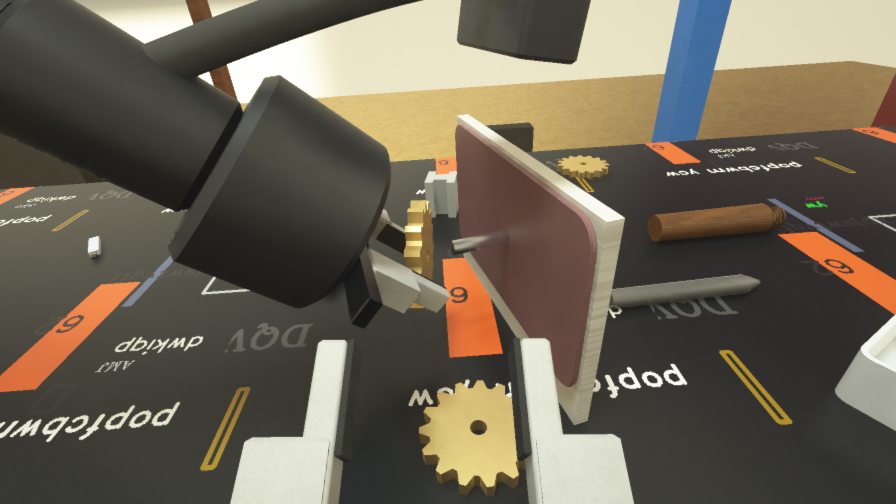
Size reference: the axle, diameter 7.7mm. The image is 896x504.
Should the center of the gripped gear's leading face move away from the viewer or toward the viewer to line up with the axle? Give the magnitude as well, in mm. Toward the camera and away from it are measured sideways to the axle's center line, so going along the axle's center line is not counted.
Hard to tell from this view: somewhere between 3.0 mm away and 13.0 mm away. A closer look or another angle would help.
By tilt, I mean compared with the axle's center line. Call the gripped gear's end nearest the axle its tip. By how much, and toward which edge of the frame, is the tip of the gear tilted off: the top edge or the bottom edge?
12° toward the bottom edge
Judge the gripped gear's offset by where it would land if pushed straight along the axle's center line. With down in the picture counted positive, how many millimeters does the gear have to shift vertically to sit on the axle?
-0.8 mm
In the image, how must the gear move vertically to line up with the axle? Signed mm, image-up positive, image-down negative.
+0.8 mm
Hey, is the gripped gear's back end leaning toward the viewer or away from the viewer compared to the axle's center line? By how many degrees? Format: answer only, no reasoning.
17° away
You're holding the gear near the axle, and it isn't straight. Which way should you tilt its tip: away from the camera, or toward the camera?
away
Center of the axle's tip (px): [452, 248]
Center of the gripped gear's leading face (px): [427, 254]
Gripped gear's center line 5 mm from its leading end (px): [418, 254]
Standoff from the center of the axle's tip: 14.6 mm
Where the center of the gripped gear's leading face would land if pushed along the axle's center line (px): [455, 249]
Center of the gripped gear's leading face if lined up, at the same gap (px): [426, 253]
